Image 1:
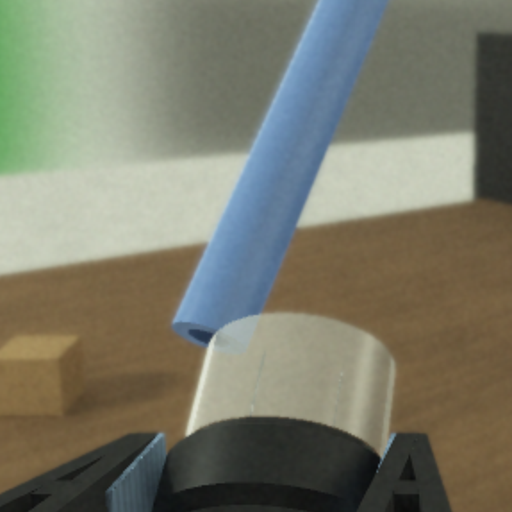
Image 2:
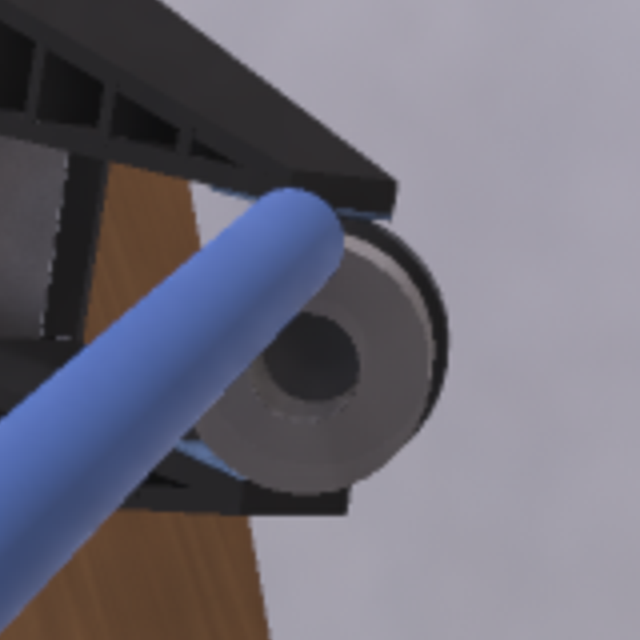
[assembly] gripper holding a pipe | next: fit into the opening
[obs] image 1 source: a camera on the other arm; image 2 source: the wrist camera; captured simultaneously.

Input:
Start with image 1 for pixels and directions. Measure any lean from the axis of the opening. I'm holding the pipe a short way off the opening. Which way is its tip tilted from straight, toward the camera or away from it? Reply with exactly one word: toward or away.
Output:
away
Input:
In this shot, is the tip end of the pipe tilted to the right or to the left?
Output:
It's tilted to the left.
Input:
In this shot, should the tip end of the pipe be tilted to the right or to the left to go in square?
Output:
It should be tilted to the right.
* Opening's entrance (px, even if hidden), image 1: (303, 362)
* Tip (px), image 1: (209, 338)
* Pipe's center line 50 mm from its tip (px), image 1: (335, 42)
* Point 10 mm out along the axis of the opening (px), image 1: (315, 299)
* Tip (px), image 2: (293, 239)
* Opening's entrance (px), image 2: (304, 367)
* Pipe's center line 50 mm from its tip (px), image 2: (100, 425)
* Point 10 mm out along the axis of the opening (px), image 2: (295, 382)
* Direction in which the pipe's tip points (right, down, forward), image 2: [0.26, -0.19, 0.95]
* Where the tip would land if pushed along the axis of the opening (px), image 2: (295, 237)
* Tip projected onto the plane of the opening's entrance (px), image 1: (205, 352)
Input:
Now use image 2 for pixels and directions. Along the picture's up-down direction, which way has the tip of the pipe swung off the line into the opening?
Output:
Upward
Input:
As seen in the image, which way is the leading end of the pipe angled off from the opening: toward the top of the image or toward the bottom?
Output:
top
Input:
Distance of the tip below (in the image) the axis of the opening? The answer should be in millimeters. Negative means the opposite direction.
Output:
-12.4
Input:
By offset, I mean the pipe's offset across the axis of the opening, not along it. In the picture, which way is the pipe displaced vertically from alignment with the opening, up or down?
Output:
Up
